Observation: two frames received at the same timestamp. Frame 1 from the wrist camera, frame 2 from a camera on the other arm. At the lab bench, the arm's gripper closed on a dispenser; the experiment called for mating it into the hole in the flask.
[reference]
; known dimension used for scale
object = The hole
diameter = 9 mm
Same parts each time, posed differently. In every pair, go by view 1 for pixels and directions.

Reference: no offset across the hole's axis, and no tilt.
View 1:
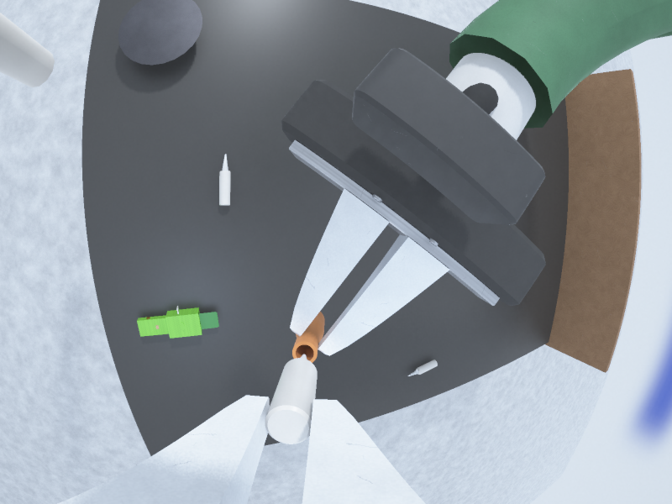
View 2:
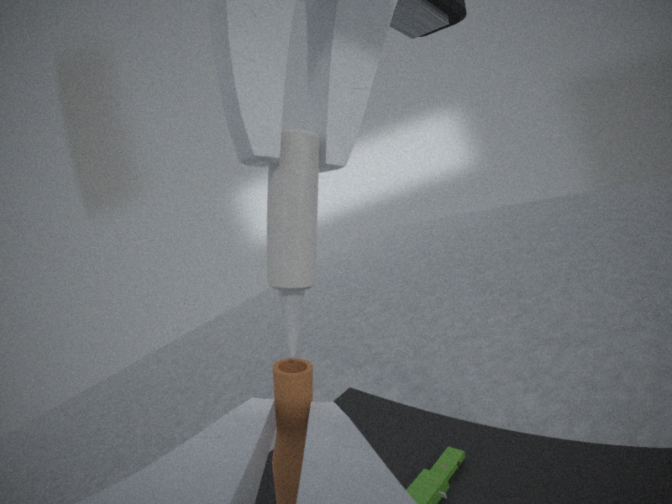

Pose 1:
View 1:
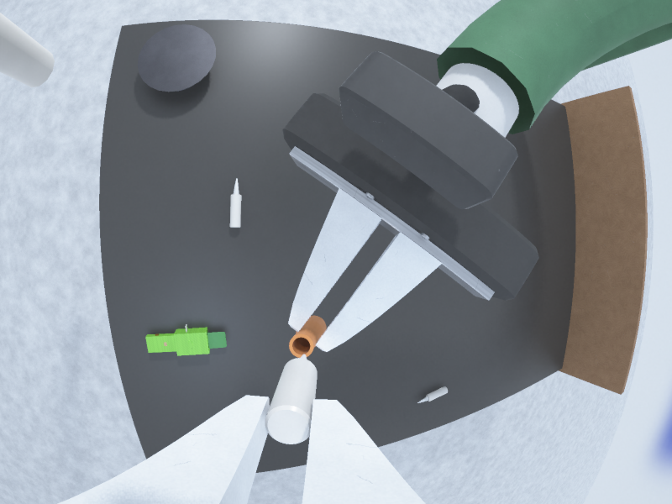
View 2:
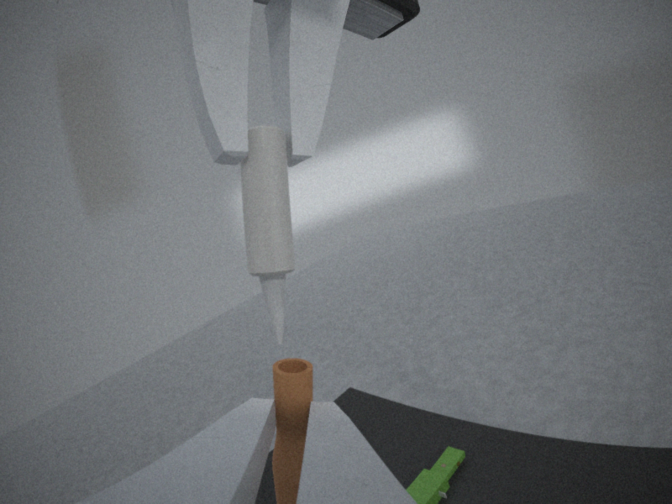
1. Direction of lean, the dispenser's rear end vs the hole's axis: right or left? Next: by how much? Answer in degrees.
2.5° right

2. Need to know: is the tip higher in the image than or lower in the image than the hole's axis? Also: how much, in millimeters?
3 mm lower

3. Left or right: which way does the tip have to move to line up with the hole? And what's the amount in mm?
2 mm left

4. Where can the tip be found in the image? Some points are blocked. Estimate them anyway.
(304, 355)

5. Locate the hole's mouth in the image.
(301, 346)

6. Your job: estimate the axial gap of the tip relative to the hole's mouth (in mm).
7
